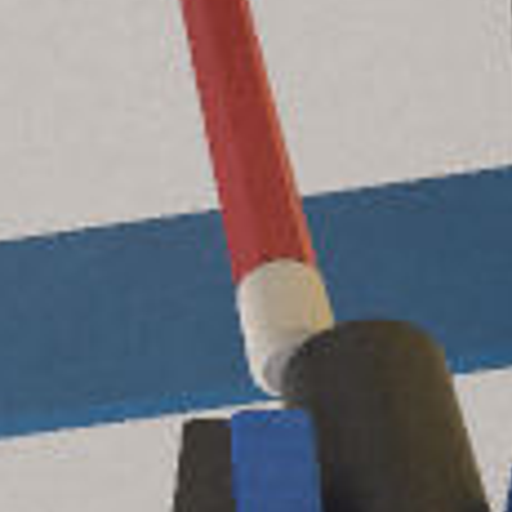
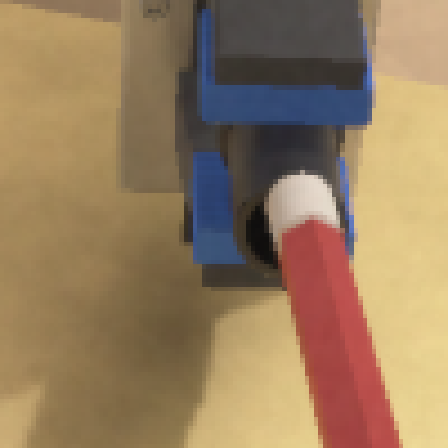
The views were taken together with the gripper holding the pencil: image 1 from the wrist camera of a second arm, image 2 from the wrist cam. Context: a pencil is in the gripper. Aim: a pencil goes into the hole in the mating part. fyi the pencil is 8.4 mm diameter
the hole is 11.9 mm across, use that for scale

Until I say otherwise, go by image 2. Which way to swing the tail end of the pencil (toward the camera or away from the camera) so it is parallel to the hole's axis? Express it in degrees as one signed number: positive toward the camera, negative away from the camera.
+1
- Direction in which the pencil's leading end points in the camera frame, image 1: [0.07, 0.57, -0.82]
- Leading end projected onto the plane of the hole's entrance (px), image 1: (300, 382)
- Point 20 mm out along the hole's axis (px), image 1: (326, 228)
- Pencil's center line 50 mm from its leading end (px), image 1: (230, 74)
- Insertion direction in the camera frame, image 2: [-0.01, -0.63, 0.78]
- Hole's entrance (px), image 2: (290, 230)
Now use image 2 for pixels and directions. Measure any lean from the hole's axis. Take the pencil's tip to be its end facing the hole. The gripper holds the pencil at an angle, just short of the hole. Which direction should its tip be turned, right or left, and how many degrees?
Right, 4 degrees
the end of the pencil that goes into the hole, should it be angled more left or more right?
right
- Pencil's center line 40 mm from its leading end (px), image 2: (344, 381)
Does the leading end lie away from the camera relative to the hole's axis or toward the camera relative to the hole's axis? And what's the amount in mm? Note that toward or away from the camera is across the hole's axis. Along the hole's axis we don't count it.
Toward, 5 mm
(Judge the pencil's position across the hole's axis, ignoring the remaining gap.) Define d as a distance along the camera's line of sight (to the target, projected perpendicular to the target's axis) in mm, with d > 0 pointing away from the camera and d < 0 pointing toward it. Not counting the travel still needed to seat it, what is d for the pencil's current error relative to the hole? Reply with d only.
-5
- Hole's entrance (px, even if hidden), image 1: (362, 375)
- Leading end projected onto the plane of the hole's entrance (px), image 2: (298, 193)
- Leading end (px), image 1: (298, 370)
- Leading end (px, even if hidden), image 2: (298, 199)
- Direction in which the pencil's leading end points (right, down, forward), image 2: [-0.07, -0.63, 0.77]
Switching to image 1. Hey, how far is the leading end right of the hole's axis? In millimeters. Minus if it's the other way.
-6
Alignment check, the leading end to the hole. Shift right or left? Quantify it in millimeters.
Right, 6 mm
